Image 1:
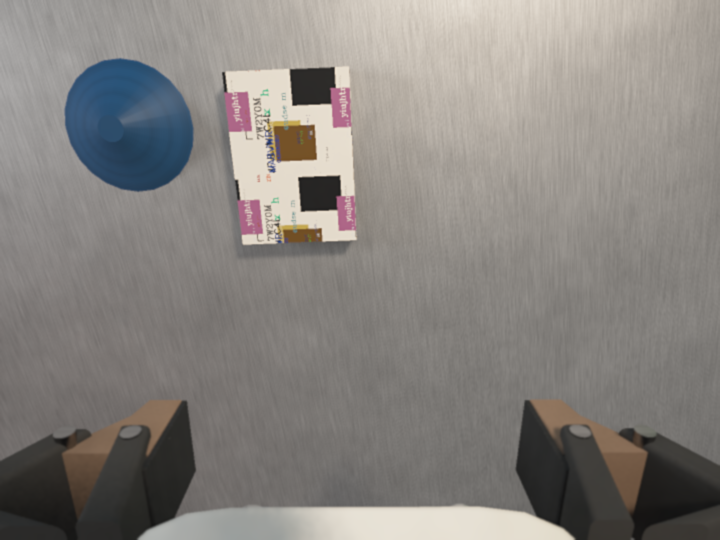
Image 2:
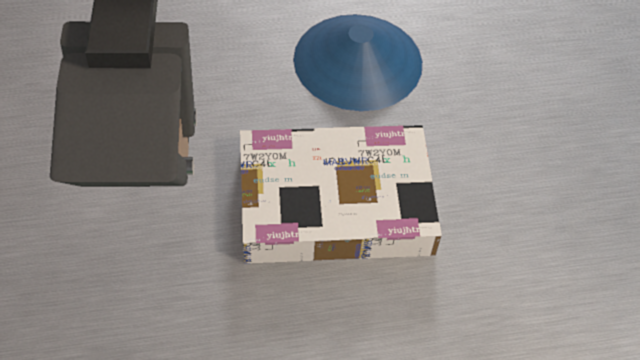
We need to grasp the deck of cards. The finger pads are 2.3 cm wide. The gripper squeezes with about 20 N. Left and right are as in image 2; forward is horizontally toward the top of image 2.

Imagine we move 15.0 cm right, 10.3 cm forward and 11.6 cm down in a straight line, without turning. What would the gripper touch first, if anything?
Nothing
